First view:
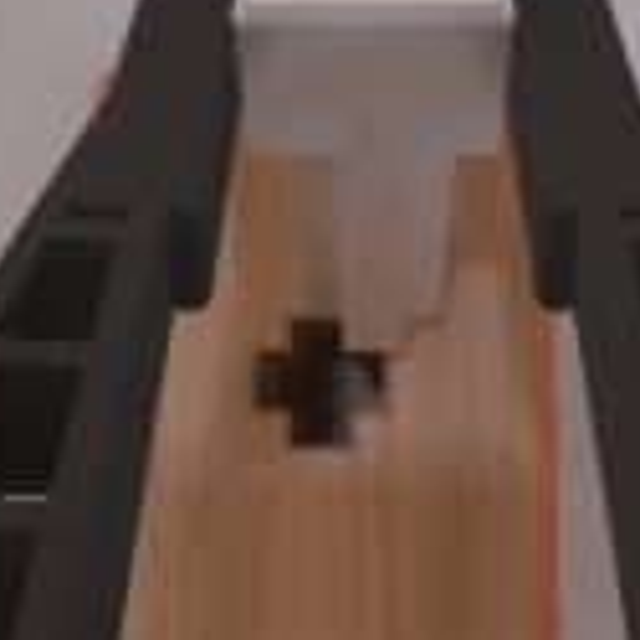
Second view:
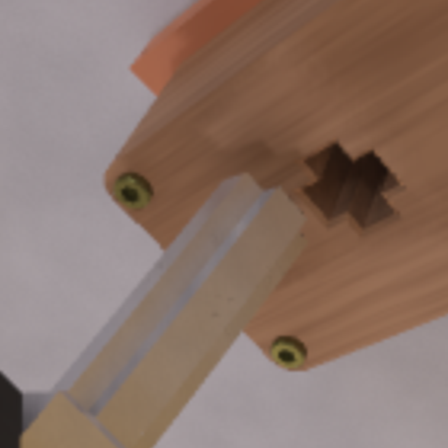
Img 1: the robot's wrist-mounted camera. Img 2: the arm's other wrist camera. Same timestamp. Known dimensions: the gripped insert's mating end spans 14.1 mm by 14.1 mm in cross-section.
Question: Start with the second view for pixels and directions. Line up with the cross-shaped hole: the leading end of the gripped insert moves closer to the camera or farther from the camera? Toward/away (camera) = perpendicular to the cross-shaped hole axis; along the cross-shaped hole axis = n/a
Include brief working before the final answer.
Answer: Tip at (266, 210), cross-shaped hole at (349, 189)
Gap along the axis ≈ 6.7 mm
Pushed straight in, it lands at (279, 184)
Its miss has a component of 24.1 px farther from the camera
Scale that way ≈ 5.11 px/mm
Offset = 24.1 / 5.11 = 4.7 mm
Answer: Closer
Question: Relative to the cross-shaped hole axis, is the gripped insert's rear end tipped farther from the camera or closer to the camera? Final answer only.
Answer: Farther
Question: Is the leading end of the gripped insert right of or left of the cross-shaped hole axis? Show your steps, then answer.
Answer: Tip at (266, 210), cross-shaped hole at (349, 189)
Gap along the axis ≈ 6.7 mm
Pushed straight in, it lands at (279, 184)
Its miss has a component of 66.6 px left
Scale that way ≈ 6.65 px/mm
Offset = 66.6 / 6.65 = 10.0 mm
Answer: Left
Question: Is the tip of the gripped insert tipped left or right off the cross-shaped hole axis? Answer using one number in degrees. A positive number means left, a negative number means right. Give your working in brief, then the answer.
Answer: Tip at (266, 210)
30 mm back along its center line: (149, 358)
If it were straight, that would be at (198, 349)
The difference has a component of 43.1 px left
At about 7.55 px/mm, that's 43.1 / 7.55 = 5.7 mm
Its rear end leans asin(5.7 / 30) = 11° that way, so its tip points right
Answer: -11
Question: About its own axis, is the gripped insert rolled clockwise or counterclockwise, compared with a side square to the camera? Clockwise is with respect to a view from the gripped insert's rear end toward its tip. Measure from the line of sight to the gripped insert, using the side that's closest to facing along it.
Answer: Clockwise
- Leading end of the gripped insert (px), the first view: (373, 292)
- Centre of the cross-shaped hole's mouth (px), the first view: (318, 380)
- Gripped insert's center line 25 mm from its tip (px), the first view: (373, 174)
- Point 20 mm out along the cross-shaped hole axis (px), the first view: (306, 369)
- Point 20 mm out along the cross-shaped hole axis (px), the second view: (315, 275)
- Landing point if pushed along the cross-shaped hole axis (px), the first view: (375, 298)
